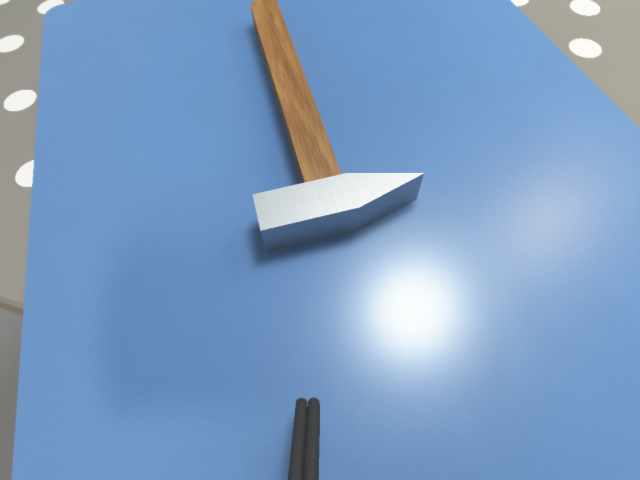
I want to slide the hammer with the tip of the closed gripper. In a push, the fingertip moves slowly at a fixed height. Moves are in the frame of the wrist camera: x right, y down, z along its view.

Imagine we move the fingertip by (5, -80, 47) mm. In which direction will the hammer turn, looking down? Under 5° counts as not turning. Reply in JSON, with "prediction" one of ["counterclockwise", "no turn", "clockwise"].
{"prediction": "no turn"}
